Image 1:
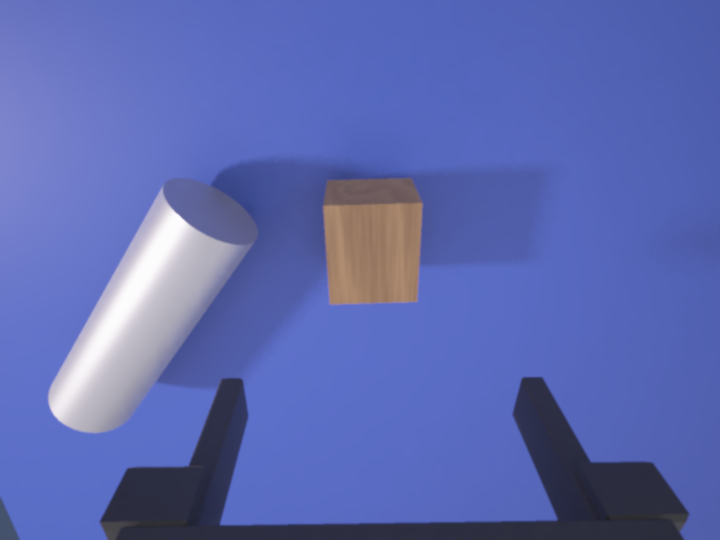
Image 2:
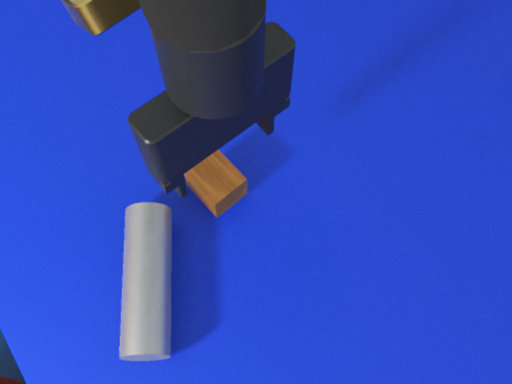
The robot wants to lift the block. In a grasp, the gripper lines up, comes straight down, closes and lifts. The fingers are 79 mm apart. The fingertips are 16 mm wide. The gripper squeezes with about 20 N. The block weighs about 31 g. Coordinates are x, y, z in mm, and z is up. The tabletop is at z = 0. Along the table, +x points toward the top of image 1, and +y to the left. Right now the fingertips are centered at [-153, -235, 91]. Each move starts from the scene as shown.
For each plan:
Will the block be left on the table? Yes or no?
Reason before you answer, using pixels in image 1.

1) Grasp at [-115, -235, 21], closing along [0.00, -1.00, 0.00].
Open fingertips: [272, 195] and [472, 193]
Their height above the table: 21 mm
Way in: clear.
The fingers overlap it by 11 mm from their tips.
Width at the pads: 36 mm
Once gripped, the pads press on it head-on.
Weight: about 31 g
Center of mass: [371, 240], 20 mm horizontally from the middle of where it's gripped
The pads can hold that.
Answer: No

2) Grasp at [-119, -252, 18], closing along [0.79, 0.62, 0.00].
Open fingertips: [352, 122] and [463, 268]
Their height above the table: 18 mm
Way in: clear.
The fingers overlap it by 14 mm from their tips.
They meet a corner or a slope.
That's too steep for friction to hold.
Answer: Yes

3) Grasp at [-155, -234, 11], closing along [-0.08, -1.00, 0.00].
Open fingertips: [280, 265] and [451, 275]
Their height above the table: 11 mm
Way in: clear.
The fingers overlap it by 21 mm from their tips.
Width at the pads: 37 mm
Once gripped, the pads press on it head-on.
Weight: about 31 g
Center of mass: [371, 240], 19 mm horizontally from the middle of where it's gripped
The pads can hold that.
Answer: No
